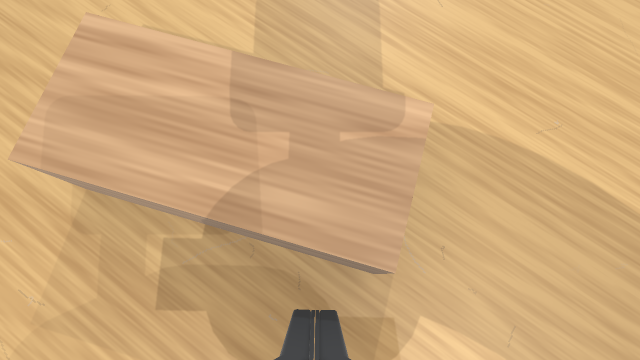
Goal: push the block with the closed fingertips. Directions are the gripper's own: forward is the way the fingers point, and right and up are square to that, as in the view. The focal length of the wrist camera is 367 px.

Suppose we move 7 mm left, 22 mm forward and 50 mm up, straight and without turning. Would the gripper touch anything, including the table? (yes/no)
yes

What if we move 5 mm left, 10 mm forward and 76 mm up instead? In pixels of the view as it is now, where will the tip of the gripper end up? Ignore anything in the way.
[302, 84]
